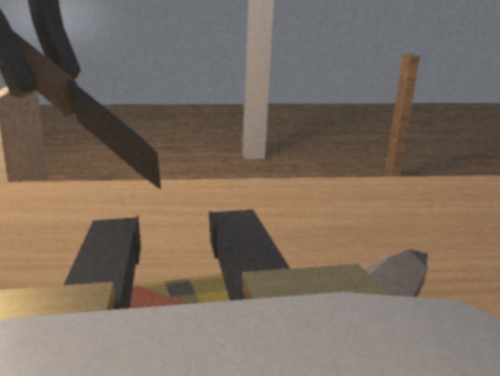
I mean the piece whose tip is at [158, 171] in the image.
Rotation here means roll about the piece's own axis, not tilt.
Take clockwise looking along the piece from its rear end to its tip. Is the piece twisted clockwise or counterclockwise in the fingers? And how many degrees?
13° clockwise
